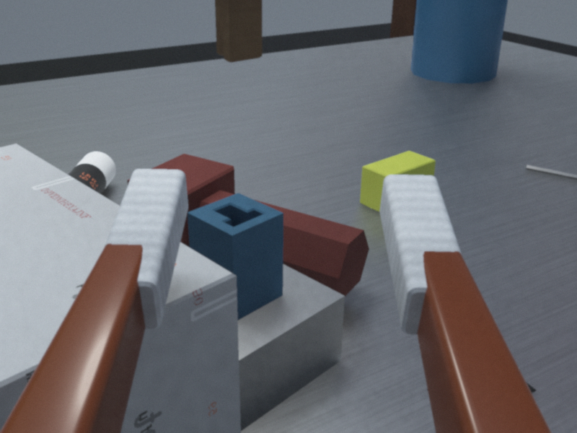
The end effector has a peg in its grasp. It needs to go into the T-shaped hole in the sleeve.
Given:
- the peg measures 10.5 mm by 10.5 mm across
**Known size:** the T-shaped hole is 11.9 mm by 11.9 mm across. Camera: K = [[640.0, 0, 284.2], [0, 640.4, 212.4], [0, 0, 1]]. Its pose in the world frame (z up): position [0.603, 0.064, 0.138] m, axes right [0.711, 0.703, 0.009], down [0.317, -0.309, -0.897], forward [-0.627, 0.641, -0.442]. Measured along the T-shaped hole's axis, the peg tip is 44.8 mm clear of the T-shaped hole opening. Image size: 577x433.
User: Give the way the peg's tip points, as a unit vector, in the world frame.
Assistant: [0.00, 0.00, -1.00]

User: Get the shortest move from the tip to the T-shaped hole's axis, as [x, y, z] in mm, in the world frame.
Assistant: [2.4, -3.5, 0.0]

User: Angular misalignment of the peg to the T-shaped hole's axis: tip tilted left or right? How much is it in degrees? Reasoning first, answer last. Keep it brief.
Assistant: Tip at (235, 57)
10 mm back along its center line: (234, 18)
If it were straight, that would be at (234, 18)
The difference has a component of 0.1 px right
At about 3.81 px/mm, that's 0.1 / 3.81 = 0.0 mm
Its rear end leans asin(0.0 / 10) = 0° that way
=> 0°

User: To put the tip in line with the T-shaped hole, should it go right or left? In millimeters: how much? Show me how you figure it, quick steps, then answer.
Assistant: Tip at (235, 57), T-shaped hole at (235, 212)
Gap along the axis ≈ 44.8 mm
Pushed straight in, it lands at (238, 206)
Its miss has a component of 3.6 px right
Scale that way ≈ 3.36 px/mm
Offset = 3.6 / 3.36 = 1.1 mm
=> 1.1 mm left

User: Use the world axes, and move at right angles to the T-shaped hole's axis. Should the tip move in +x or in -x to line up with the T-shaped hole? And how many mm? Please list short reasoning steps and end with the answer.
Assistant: Move right ≈ -1.1 mm, along [0.65, 0.76, 0.00]
Move away from the camera ≈ -4.1 mm, along [-0.76, 0.65, 0.00]
x: -1.1 × 0.65 + -4.1 × -0.76 = 2.4 mm
=> 2.4 mm +x

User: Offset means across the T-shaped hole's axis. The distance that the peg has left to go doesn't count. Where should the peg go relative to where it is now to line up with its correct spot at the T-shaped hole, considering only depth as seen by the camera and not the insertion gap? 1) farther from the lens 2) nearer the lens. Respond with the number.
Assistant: 2

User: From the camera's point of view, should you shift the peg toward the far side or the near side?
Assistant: The near side

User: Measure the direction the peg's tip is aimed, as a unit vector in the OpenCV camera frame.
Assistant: [-0.01, 0.90, 0.44]

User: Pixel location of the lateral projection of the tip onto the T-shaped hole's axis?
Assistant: (231, 60)
